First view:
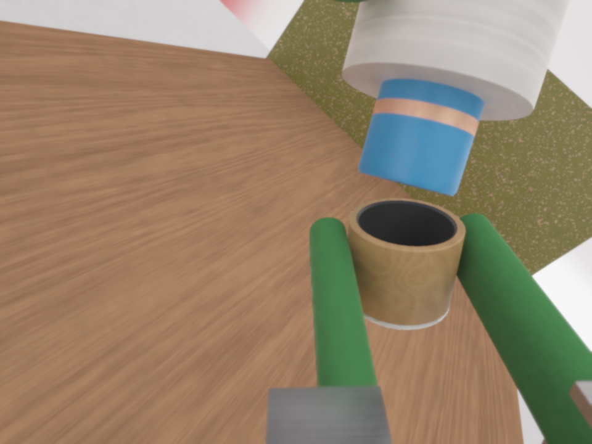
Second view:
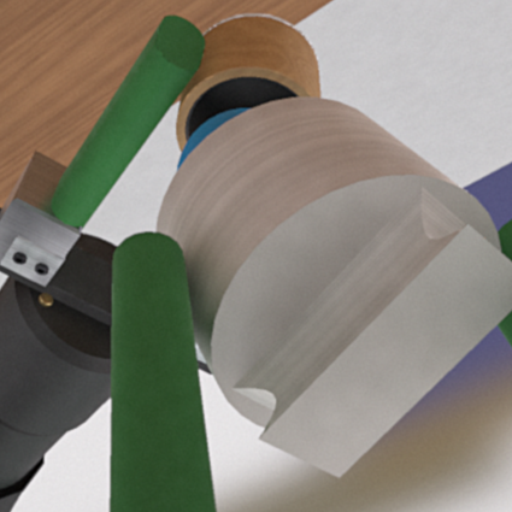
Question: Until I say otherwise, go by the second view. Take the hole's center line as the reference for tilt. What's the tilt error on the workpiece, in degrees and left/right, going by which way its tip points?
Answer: 23° left

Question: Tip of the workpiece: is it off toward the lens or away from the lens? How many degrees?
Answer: Away from the lens, 9°

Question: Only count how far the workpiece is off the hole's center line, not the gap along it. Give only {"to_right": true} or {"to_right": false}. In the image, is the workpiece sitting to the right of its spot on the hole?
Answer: {"to_right": false}

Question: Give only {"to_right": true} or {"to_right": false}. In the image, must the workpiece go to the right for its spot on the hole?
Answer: {"to_right": true}
